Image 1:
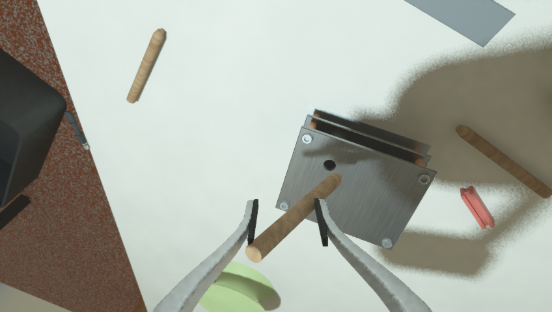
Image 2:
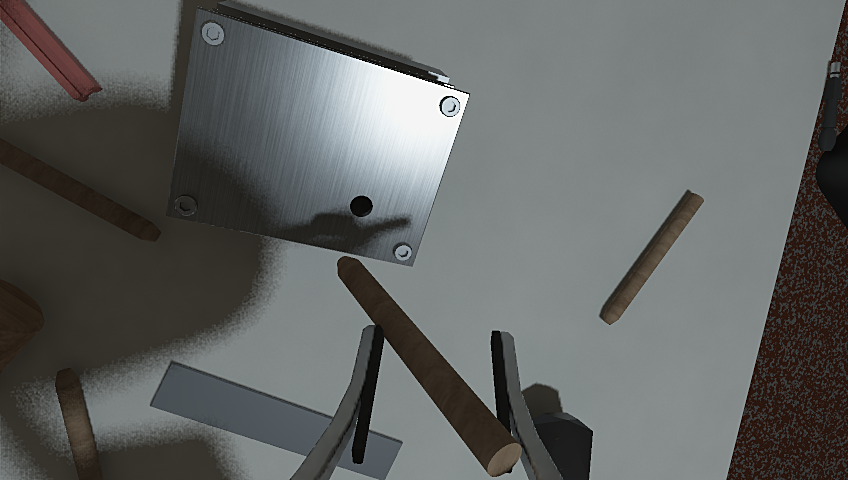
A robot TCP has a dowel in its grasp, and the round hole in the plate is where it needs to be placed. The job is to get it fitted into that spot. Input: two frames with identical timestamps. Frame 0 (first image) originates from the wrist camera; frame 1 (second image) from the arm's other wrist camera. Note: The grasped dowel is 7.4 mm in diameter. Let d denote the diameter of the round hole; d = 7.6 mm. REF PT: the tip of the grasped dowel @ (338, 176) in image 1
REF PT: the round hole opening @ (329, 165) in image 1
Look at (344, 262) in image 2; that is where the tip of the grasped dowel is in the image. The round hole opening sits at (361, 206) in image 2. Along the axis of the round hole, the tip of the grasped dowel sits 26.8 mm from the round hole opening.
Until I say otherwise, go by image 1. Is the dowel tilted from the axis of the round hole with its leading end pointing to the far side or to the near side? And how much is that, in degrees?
far side, 1.2°
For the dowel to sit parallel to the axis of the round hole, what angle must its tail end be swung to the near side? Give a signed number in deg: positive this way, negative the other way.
-1.2
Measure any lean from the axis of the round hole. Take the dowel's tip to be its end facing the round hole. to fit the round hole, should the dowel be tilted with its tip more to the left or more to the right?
left
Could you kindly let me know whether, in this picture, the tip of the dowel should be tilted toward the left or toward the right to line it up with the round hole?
The tip should be tilted toward the left.
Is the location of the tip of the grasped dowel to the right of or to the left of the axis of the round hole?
right
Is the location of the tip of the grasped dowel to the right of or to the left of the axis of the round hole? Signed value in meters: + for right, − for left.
0.006
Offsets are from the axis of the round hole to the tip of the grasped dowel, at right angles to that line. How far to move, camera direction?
8 mm away from the camera.
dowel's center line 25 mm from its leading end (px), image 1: (316, 196)
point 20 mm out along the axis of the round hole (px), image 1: (325, 181)
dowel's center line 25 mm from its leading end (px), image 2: (380, 307)
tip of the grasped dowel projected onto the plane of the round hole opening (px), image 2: (340, 228)
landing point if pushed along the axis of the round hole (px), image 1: (342, 155)
